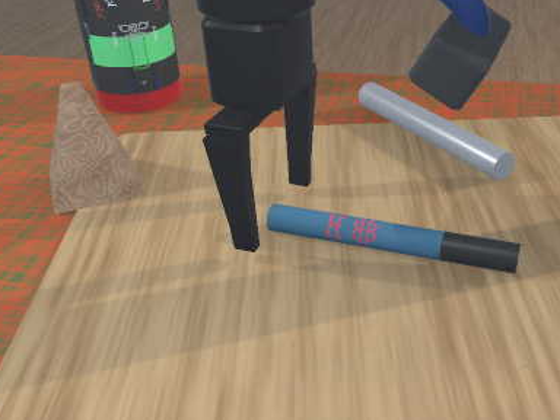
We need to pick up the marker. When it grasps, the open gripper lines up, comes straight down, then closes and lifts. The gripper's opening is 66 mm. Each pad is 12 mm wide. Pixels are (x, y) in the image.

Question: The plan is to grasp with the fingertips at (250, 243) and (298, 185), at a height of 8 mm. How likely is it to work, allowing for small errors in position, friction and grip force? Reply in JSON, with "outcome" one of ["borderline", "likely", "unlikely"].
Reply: {"outcome": "likely"}
